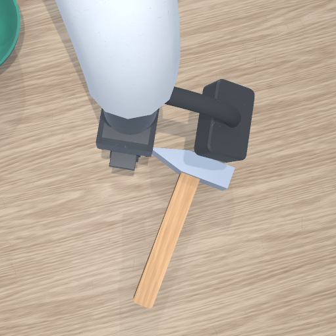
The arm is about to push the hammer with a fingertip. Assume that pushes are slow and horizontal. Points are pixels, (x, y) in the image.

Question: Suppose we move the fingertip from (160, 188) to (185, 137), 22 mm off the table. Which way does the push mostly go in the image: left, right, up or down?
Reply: up

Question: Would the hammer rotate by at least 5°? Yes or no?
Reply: Yes
